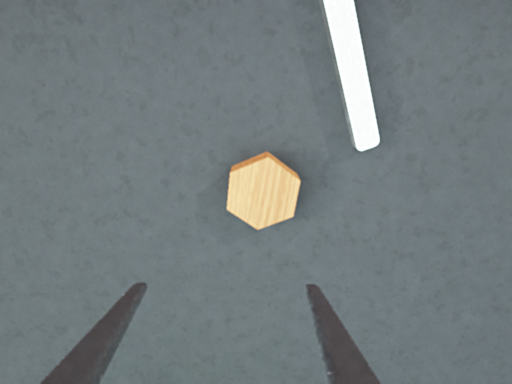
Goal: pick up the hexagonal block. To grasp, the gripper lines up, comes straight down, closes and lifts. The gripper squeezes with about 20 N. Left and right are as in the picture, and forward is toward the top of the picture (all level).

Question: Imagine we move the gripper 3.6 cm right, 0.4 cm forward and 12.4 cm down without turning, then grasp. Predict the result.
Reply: A finger hits the hexagonal block on the way in.

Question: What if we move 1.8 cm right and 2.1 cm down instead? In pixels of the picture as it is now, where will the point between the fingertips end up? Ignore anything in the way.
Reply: (267, 255)

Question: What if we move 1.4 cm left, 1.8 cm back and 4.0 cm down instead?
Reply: (210, 260)
